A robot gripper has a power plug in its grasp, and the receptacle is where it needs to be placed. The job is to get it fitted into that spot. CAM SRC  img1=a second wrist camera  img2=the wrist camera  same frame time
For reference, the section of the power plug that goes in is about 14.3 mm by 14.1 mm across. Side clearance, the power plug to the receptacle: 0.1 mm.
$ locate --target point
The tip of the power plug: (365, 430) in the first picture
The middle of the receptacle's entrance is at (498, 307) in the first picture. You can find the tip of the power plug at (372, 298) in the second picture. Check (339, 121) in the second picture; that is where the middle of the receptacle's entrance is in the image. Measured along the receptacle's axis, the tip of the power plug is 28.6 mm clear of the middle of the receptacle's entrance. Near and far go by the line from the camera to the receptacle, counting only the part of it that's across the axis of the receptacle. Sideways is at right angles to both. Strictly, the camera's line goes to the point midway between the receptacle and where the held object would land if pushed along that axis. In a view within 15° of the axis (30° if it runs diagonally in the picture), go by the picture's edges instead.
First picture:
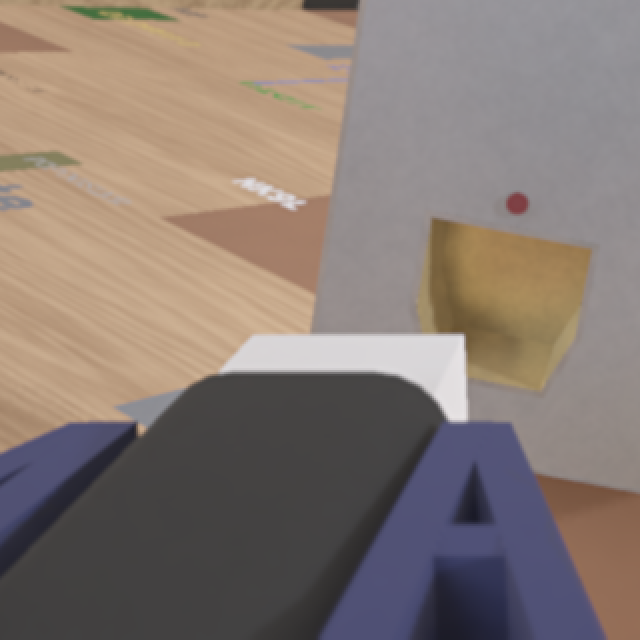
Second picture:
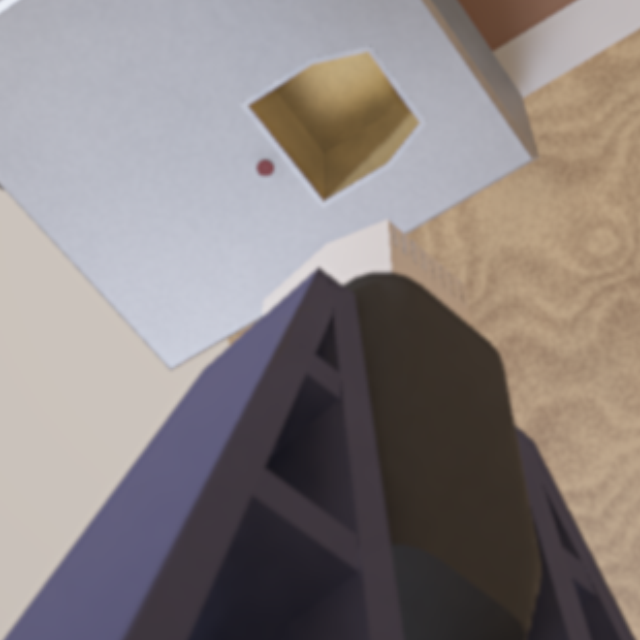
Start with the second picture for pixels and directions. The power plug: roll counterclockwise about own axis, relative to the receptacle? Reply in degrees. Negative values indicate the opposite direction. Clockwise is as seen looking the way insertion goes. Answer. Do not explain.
+12
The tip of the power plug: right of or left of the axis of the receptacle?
right
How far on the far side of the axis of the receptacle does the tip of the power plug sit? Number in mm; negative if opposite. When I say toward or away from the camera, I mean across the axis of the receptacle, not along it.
+4
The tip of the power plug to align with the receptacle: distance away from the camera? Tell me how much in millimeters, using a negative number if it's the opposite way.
-4
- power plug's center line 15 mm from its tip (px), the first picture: (301, 538)
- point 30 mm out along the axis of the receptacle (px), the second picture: (341, 268)
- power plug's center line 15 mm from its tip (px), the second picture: (376, 397)
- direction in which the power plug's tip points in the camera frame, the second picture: [0.00, -0.49, 0.87]
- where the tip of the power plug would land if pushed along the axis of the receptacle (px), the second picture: (365, 155)
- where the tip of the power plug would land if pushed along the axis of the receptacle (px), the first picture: (443, 297)
